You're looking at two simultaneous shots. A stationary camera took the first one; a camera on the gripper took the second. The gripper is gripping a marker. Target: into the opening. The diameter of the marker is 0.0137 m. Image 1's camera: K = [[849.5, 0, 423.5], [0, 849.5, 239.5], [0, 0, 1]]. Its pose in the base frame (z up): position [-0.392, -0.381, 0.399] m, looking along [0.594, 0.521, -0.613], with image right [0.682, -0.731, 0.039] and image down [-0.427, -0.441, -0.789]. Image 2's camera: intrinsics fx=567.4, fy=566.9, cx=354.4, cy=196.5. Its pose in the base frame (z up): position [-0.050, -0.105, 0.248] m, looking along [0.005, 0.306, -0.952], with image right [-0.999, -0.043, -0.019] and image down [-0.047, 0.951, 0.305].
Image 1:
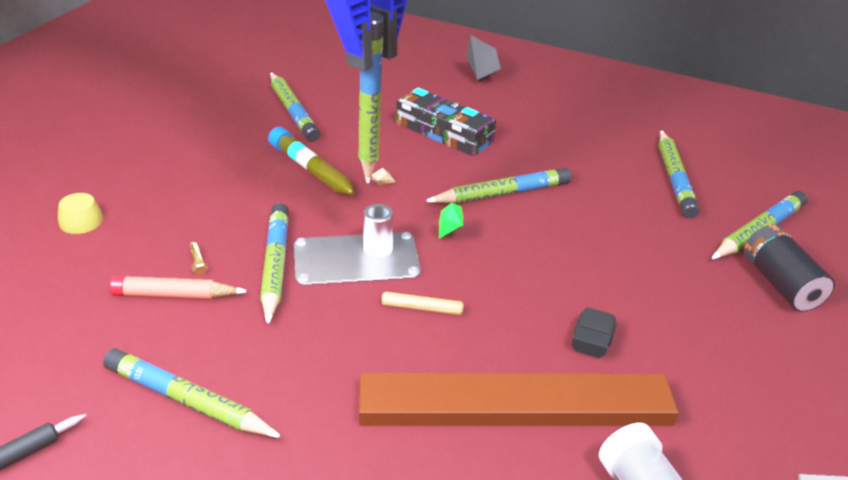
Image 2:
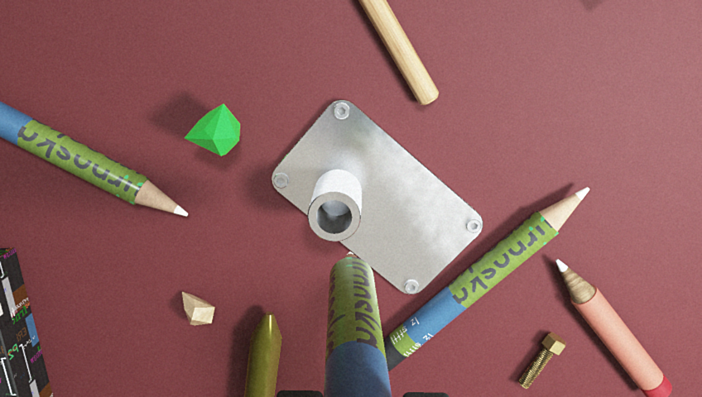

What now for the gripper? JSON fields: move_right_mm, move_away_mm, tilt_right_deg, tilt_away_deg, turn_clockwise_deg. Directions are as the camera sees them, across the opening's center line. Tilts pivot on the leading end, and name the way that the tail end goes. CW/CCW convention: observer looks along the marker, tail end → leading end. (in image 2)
{"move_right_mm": -7.5, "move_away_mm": -2.7, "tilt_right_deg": -2, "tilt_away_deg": 4, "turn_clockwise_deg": 0}
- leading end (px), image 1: (368, 182)
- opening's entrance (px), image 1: (378, 212)
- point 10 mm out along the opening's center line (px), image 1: (378, 201)
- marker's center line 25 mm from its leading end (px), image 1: (368, 153)
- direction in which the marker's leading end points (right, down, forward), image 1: [-0.07, 0.74, 0.67]
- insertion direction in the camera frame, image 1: [-0.04, 0.79, 0.61]
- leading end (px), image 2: (350, 253)
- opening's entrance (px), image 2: (334, 217)
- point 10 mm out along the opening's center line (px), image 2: (332, 226)
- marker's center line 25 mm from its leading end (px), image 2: (351, 280)
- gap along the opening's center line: 28 mm
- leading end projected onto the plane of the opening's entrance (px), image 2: (352, 225)
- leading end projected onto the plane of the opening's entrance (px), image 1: (368, 214)
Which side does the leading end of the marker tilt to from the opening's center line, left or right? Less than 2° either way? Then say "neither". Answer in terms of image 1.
neither
